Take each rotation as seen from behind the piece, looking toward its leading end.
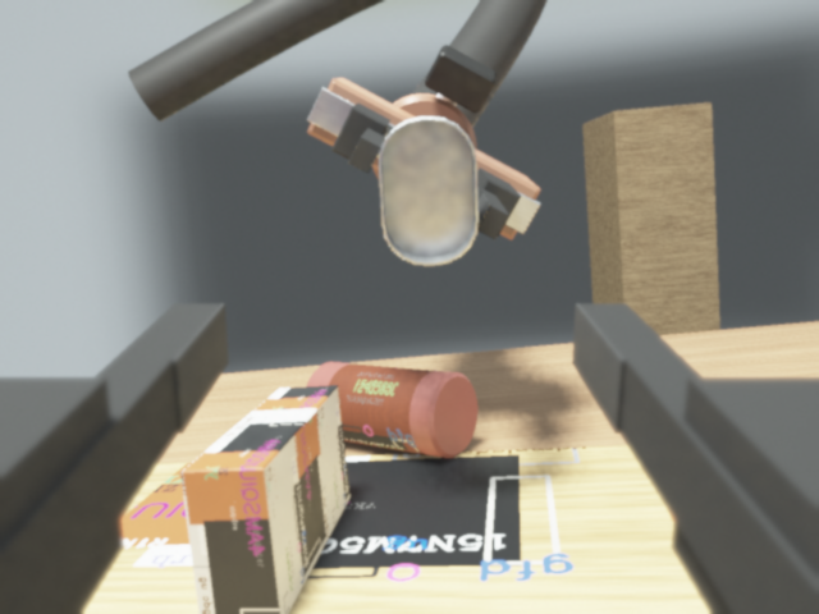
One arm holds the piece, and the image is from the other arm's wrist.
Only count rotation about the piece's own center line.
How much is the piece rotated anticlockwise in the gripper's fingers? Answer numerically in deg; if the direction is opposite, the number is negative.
-31
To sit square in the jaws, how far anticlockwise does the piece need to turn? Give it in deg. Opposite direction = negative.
31
